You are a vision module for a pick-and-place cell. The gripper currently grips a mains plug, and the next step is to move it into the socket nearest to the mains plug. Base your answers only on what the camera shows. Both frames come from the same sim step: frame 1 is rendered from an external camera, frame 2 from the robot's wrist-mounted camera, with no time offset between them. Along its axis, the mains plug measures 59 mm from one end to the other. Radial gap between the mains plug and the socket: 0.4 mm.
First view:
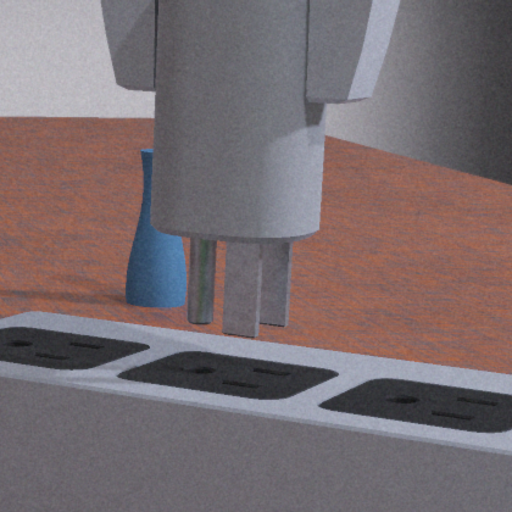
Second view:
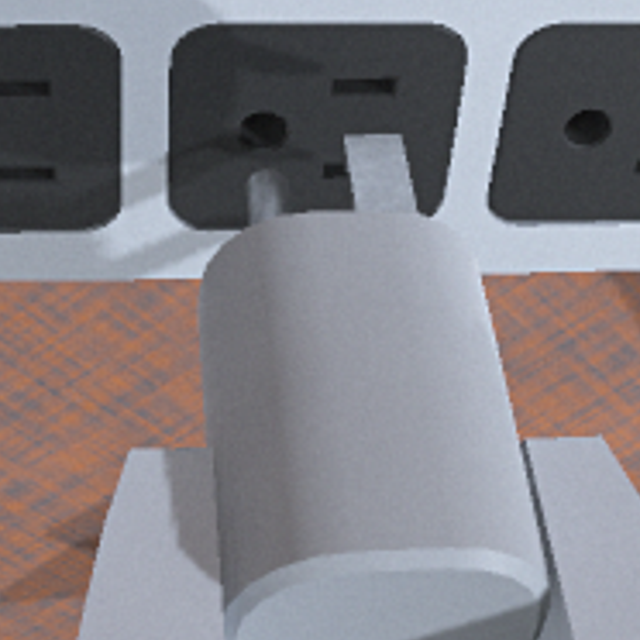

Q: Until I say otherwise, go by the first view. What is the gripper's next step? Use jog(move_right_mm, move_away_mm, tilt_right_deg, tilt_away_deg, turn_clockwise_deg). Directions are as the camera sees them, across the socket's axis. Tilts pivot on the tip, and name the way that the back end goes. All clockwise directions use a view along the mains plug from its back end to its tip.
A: jog(0.2, -0.1, 0, 0, 0)
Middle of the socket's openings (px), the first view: [228, 374]
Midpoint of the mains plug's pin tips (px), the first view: [229, 326]
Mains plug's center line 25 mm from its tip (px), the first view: [236, 186]
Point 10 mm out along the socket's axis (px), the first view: [230, 319]
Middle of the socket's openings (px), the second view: [313, 132]
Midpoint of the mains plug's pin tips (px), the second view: [319, 182]
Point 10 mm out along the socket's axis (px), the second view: [322, 190]
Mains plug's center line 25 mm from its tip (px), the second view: [345, 350]
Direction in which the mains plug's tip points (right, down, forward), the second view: [-0.01, -0.65, 0.76]
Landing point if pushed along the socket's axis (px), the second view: [311, 132]
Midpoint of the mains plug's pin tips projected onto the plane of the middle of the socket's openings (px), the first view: [227, 373]
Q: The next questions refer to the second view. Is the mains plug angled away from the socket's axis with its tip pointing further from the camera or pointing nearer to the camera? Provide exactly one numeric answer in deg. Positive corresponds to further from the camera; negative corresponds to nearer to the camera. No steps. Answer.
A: 0
